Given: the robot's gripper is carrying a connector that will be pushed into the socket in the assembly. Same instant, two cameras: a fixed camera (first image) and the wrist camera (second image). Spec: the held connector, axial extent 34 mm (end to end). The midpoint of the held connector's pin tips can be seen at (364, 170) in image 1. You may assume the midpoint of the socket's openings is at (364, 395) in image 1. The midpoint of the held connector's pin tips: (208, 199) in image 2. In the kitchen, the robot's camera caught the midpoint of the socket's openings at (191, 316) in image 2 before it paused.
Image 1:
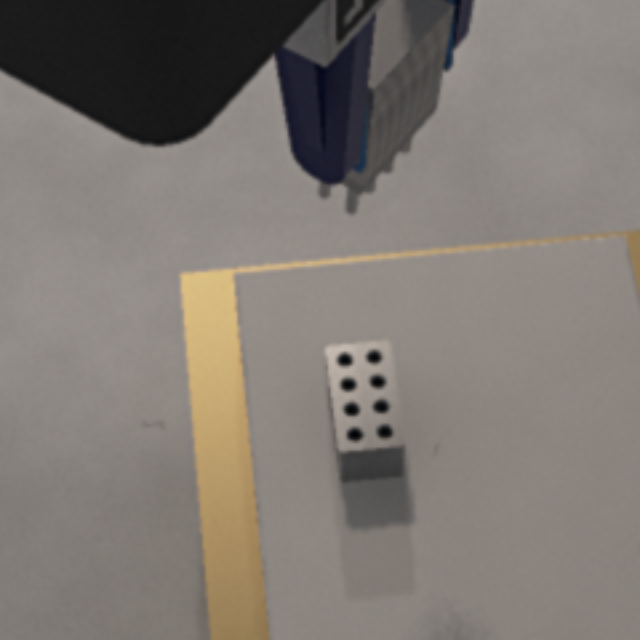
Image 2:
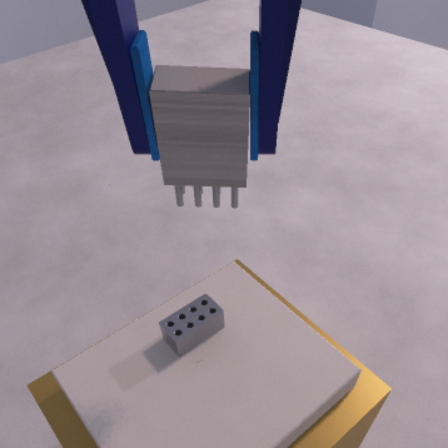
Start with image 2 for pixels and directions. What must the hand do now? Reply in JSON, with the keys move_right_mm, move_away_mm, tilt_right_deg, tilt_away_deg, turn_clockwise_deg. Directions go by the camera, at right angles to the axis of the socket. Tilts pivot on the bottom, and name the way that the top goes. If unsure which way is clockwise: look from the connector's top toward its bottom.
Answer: {"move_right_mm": -10.2, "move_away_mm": -4.2, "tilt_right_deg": -2, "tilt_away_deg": 5, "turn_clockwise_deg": -41}
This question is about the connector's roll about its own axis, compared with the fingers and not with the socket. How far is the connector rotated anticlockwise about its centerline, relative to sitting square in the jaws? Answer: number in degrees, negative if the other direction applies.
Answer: -0.1
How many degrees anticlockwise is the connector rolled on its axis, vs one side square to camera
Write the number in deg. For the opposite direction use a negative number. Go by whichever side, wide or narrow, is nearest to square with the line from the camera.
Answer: -5.2
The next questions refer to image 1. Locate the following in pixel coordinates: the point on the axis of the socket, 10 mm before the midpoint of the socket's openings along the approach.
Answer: (364, 362)
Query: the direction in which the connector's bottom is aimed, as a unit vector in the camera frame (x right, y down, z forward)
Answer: [-0.05, 0.62, 0.78]
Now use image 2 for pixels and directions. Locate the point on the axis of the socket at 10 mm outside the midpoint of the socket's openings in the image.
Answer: (188, 299)
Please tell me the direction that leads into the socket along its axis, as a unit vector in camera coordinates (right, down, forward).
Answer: [0.00, 0.64, 0.77]
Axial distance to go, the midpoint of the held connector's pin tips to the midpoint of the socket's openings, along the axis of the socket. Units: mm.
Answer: 47.8 mm
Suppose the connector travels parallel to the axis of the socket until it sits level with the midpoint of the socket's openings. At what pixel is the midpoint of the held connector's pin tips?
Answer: (217, 304)
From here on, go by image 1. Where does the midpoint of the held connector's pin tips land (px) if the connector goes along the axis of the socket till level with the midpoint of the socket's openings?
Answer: (366, 341)
